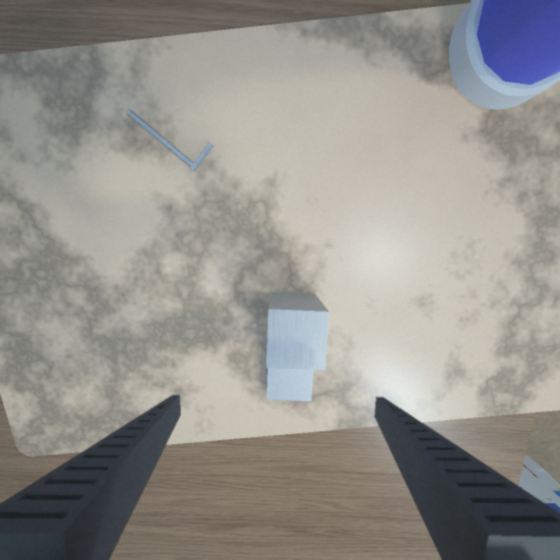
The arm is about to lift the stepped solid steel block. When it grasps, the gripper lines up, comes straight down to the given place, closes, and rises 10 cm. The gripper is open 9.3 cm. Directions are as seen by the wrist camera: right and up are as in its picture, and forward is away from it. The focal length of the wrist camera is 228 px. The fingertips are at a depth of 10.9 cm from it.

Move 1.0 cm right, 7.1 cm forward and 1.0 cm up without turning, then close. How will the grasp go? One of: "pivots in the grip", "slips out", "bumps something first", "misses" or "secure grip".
secure grip

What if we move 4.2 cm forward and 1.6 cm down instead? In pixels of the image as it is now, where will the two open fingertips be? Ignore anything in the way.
(208, 393) and (348, 395)

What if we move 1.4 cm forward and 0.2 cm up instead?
(191, 386) and (364, 388)

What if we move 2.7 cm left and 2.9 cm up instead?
(124, 344) and (319, 346)

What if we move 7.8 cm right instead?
(343, 404) and (537, 406)

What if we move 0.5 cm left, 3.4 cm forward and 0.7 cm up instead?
(195, 363) and (343, 364)

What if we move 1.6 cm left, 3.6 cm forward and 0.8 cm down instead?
(180, 386) and (326, 388)
